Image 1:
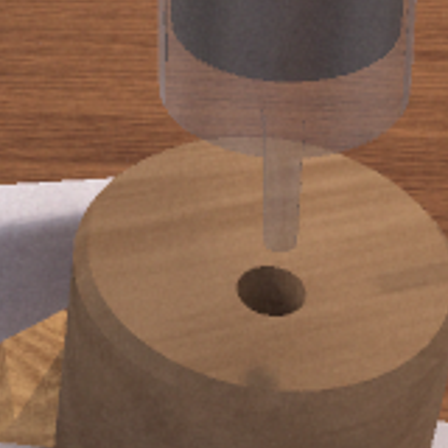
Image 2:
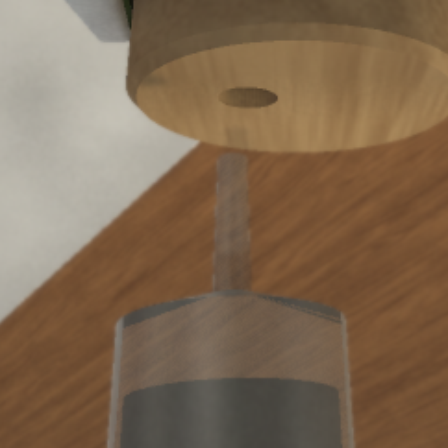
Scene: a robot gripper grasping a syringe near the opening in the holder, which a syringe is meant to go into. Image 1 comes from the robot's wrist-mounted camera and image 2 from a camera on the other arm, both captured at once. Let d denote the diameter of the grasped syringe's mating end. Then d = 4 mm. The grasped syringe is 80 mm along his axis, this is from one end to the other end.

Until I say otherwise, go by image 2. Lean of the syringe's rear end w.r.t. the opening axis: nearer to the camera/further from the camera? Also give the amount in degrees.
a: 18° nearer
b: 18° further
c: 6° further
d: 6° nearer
d
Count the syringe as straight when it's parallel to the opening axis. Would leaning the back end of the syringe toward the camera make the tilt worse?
Yes
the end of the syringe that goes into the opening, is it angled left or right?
left
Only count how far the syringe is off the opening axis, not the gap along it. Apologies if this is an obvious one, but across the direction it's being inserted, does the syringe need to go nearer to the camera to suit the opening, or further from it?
further
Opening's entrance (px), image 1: (271, 290)
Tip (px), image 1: (280, 241)
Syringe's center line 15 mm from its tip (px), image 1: (284, 108)
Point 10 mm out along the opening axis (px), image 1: (285, 207)
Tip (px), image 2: (232, 158)
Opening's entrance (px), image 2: (247, 98)
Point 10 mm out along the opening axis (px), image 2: (245, 182)
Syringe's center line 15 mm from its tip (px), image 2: (232, 296)
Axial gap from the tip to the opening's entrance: 7.4 mm
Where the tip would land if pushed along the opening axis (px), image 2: (234, 95)
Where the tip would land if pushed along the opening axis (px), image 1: (270, 302)
